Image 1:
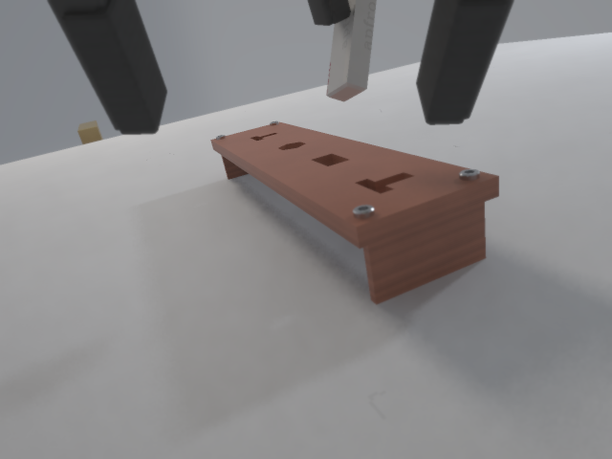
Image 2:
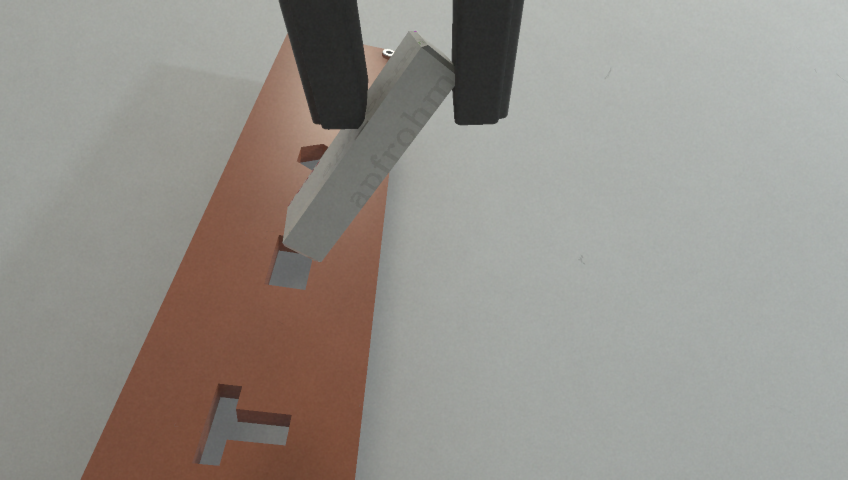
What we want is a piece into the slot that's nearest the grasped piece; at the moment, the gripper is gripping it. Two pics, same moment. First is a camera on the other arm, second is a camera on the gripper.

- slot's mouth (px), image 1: [329, 159]
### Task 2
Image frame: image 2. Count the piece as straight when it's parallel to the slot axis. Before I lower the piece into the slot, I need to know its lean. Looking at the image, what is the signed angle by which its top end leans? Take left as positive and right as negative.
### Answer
-29°
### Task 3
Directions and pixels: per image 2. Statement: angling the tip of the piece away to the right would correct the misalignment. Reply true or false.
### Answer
true
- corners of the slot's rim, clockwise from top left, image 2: [278, 234], [316, 240], [305, 289], [263, 284]
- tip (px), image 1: [345, 94]
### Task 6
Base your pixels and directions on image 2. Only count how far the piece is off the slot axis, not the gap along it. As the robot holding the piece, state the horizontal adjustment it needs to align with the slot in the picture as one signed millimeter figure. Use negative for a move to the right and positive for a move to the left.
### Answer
+2 mm
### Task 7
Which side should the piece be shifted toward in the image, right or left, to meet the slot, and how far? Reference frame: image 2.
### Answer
Left, 2 mm
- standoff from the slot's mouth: 25 mm
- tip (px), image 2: [301, 236]
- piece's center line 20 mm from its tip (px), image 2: [358, 157]
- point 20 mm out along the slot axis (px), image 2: [293, 203]
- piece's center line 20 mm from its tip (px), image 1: [351, 39]
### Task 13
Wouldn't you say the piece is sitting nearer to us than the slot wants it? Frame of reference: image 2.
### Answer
Yes
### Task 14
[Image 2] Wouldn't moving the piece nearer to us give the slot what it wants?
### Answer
No
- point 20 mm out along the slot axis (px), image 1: [321, 108]
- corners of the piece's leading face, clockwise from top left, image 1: [329, 97], [347, 86], [363, 91], [344, 101]
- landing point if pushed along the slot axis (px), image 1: [355, 162]
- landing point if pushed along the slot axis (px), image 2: [298, 307]
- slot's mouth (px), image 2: [291, 261]
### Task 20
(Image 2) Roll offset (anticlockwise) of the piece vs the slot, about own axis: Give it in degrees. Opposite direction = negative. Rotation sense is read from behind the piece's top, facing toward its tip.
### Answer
3
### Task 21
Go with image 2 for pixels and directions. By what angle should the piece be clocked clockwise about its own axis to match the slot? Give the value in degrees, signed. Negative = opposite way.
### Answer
3
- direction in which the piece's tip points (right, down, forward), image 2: [-0.61, 0.72, 0.33]
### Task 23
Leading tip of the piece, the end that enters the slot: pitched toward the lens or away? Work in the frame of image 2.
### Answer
Toward the lens
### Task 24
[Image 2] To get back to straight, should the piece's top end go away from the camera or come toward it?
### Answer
Toward
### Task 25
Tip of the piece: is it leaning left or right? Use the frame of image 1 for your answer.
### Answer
Left.
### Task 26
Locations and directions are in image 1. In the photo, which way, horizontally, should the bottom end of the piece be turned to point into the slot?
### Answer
Right
